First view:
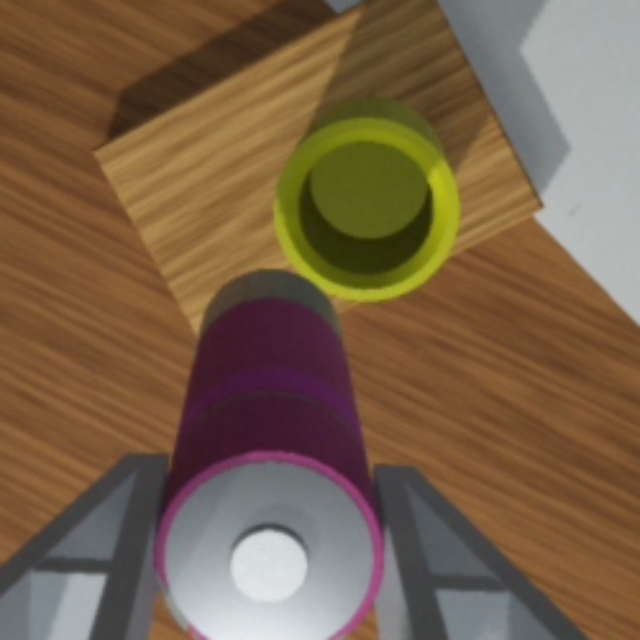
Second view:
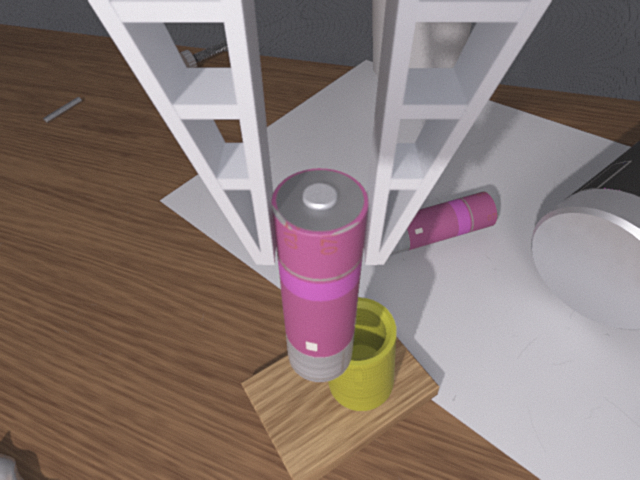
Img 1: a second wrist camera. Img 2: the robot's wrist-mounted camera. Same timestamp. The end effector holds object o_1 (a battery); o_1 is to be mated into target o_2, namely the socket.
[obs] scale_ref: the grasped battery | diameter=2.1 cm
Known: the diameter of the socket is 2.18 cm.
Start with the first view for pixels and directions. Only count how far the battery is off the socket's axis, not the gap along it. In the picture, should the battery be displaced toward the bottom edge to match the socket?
No

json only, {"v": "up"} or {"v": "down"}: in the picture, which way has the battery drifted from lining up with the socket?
{"v": "down"}

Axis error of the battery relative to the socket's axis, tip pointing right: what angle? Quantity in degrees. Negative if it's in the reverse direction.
-5.6

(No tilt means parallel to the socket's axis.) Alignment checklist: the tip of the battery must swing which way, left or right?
right

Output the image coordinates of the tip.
(270, 336)

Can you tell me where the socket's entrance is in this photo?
(365, 210)

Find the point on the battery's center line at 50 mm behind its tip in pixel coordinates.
(269, 471)

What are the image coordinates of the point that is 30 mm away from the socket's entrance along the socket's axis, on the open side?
(361, 249)

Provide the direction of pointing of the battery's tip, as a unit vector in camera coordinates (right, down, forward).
[-0.02, -0.18, 0.98]

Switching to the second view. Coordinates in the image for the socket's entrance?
(357, 329)

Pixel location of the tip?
(320, 352)

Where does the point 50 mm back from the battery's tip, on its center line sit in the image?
(320, 257)

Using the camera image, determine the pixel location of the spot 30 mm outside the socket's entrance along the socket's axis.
(354, 282)

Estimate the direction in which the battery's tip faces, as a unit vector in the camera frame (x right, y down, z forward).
[0.00, 0.66, 0.75]

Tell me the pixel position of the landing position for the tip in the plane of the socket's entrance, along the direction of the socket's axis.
(324, 373)

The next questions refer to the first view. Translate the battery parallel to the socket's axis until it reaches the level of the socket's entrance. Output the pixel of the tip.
(280, 309)

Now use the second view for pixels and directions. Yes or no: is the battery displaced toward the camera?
Yes
